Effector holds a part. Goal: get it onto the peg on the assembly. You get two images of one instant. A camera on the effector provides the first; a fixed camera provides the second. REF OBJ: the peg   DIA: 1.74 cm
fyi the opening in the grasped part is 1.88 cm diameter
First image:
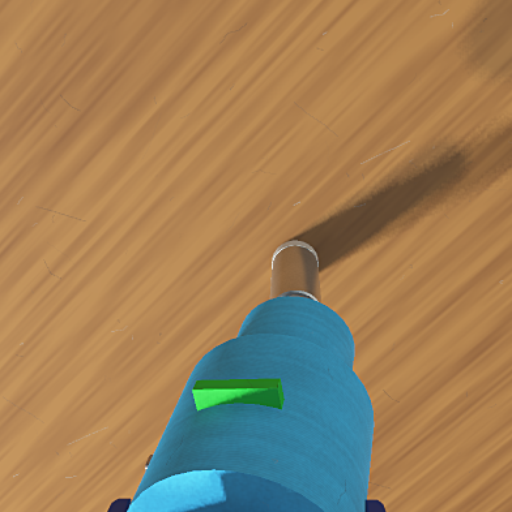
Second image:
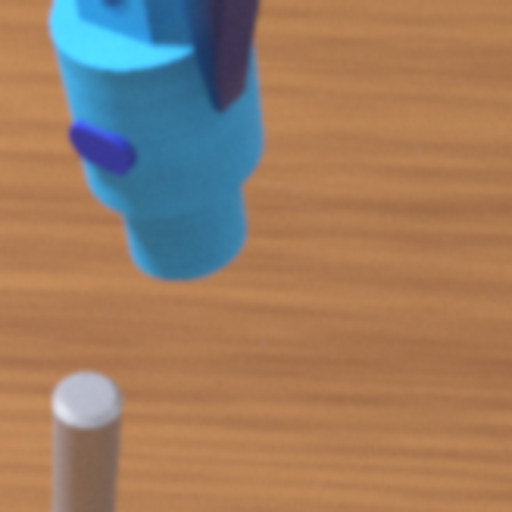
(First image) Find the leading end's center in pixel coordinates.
(296, 345)
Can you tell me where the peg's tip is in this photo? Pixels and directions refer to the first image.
(296, 391)
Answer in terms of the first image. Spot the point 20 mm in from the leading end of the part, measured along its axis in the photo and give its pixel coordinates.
(281, 400)
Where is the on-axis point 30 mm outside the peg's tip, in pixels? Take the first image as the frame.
(296, 453)
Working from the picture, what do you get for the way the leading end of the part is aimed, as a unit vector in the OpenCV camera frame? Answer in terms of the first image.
[0.17, -0.43, 0.88]
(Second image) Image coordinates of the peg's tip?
(87, 394)
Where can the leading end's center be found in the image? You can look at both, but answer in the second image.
(188, 238)
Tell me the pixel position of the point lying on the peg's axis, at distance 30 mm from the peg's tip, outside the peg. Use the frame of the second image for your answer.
(90, 306)
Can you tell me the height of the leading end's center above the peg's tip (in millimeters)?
31 mm
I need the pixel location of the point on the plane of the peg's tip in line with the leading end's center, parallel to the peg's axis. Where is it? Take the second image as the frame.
(177, 333)
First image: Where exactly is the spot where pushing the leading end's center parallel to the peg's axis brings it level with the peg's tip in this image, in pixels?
(295, 293)
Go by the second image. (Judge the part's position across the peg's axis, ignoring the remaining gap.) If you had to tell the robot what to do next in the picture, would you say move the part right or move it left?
I'd say move it left.
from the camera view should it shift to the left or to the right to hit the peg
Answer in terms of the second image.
to the left
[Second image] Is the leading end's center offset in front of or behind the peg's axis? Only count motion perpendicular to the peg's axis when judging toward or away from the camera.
behind
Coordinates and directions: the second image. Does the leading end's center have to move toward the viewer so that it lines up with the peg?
yes
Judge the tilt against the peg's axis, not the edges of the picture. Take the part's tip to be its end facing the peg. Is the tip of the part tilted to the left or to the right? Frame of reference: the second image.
The tip is tilted to the right.
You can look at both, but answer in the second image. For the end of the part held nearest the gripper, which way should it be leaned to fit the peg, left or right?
right
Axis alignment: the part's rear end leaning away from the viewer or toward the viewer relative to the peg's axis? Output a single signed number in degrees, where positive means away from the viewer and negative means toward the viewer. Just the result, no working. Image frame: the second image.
0.7
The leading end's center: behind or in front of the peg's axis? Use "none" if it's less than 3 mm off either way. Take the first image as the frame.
in front
